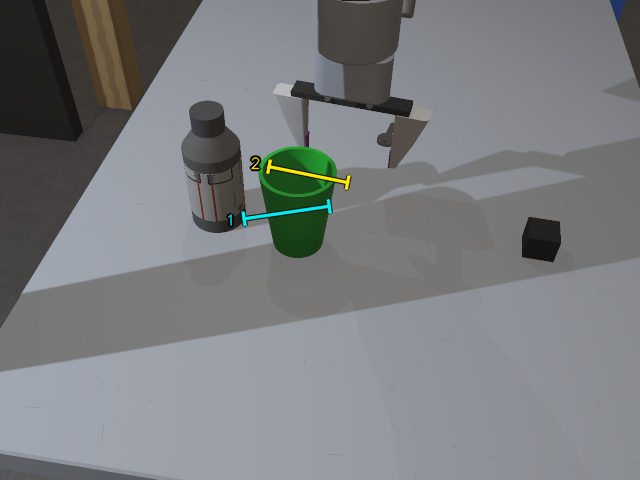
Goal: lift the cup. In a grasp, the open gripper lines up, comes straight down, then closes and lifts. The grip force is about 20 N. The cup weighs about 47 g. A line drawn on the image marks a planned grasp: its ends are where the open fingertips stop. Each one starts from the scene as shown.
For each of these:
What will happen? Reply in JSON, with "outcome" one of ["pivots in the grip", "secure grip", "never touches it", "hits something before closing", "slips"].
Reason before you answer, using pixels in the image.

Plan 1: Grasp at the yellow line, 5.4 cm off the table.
Open fingertips: [269, 166] and [347, 182]
Way in: clear.
The fingers overlap it by 2.7 cm from their tips.
They meet a corner or a slope.
That's too steep for friction to hold.
Answer: {"outcome": "slips"}

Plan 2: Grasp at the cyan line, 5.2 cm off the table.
Open fingertips: [244, 218] and [329, 206]
Way in: a finger hits the cup at [330, 179].
Answer: {"outcome": "hits something before closing"}
